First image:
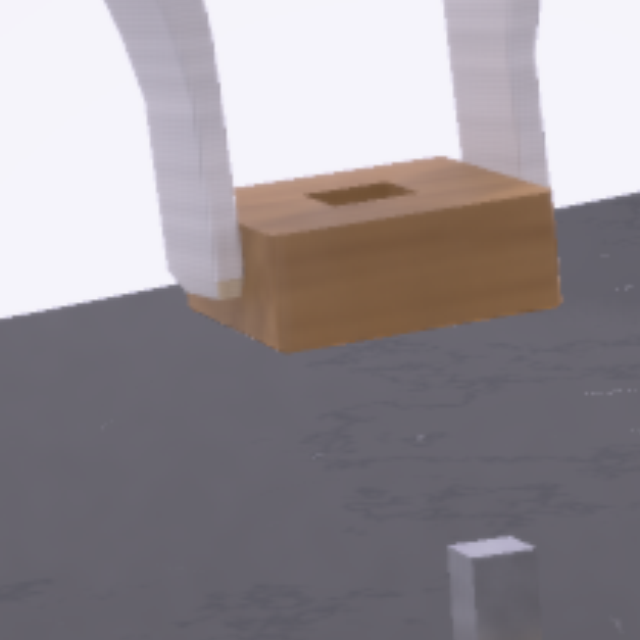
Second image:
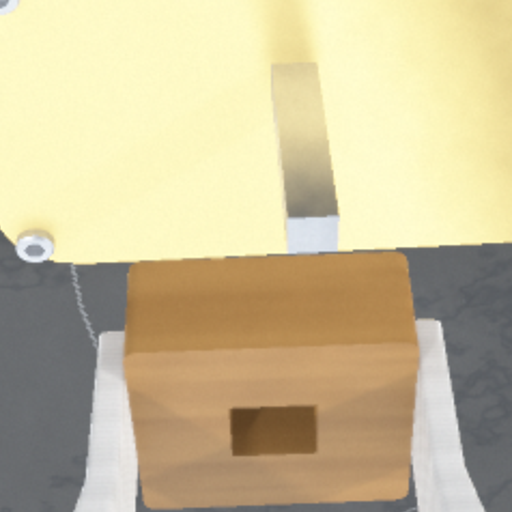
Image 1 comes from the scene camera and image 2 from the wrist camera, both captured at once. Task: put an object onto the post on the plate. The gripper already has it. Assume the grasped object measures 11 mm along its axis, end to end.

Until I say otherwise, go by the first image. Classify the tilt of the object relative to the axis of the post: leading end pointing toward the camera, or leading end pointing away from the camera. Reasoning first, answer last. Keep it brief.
If it were straight, the object would be seen about 81° from end-on
It's seen about 79° from end-on
Its back end leans 81 - 79 = 2° toward the camera, so its leading end points away from the camera
Answer: Away
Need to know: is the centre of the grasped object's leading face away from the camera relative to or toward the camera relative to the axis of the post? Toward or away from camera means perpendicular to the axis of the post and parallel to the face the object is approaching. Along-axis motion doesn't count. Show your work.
The first image: leading end at (371, 307), post at (491, 547)
The second image: leading end at (270, 338), post at (312, 235)
Let g be the gap along the axis, d the offset away from the first image's camera, and s the offset to the right in the first image
s ≈ -9.6 mm
In the first image it looks 23.1 mm out along the axis: 0.98 g + 0.22 d = 23.1
In the second image it looks 10.0 mm out along the axis: 0.75 g - 0.59 d + 0.28 s = 10.0
Solving: g = 22.1 mm, d = 6.6 mm
Answer: Away
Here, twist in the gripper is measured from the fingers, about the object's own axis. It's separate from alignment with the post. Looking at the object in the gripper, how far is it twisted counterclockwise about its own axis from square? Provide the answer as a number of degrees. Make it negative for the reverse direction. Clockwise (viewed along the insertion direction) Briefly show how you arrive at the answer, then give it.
Across its leading end, its midline runs from (232, 330) to (507, 284)
Square in the fingers, that would run from (232, 330) to (507, 284)
So it's rolled about 0°
Answer: 0
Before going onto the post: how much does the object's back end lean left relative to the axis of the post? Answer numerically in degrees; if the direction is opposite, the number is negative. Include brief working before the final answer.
Leading end at (371, 307)
10 mm back along its center line: (361, 201)
If it were straight, that would be at (363, 200)
The difference has a component of 2.3 px left
At about 10.76 px/mm, that's 2.3 / 10.76 = 0.2 mm
Its back end leans asin(0.2 / 10) = 1° that way, so its leading end points right
Answer: 1
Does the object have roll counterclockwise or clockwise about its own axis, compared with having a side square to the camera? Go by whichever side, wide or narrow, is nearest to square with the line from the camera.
Counterclockwise
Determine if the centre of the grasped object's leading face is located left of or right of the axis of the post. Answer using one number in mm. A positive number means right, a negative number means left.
-9.6
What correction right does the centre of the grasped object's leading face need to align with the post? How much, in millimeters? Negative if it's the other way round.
9.6
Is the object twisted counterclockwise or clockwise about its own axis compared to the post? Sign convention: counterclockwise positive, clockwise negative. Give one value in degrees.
1
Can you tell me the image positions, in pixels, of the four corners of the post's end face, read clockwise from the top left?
(447, 545), (510, 536), (536, 548), (471, 558)
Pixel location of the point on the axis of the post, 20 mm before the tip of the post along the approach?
(477, 335)
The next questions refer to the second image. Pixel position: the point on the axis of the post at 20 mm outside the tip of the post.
(329, 373)
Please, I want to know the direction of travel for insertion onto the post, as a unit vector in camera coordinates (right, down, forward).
[-0.07, -0.59, 0.81]
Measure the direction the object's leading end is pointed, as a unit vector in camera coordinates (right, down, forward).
[-0.03, -0.62, 0.79]
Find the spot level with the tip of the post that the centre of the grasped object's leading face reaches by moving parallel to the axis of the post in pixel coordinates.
(257, 183)
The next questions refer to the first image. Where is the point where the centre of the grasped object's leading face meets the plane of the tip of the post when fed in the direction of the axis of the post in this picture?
(388, 538)
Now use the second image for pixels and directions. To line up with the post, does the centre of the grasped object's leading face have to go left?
No
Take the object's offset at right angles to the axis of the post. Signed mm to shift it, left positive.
-6.0 mm
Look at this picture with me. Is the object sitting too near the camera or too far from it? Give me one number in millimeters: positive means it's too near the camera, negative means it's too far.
+10.1 mm
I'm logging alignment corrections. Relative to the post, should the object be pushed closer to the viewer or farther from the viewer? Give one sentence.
It should be pushed farther from the viewer.
